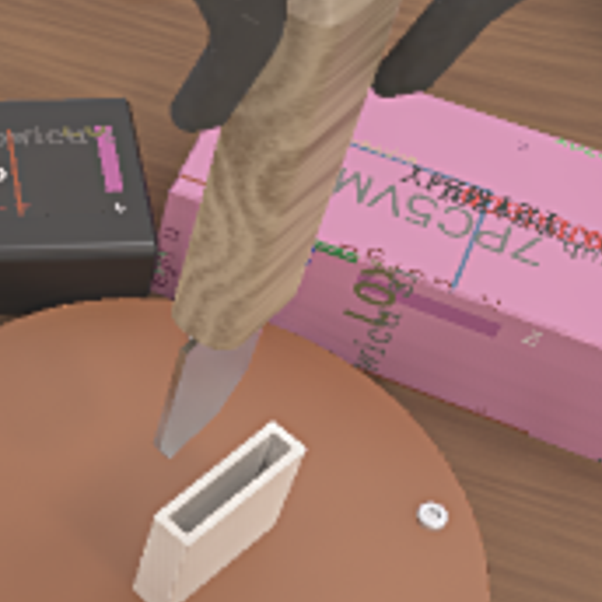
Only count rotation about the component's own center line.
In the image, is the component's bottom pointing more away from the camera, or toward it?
Away

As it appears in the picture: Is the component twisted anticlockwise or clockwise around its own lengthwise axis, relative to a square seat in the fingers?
Anticlockwise

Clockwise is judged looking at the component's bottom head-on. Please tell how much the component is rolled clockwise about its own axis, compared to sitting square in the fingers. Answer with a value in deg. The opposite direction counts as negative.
31

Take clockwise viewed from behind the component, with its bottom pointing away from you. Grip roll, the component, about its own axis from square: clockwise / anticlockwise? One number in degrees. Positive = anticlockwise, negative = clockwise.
31
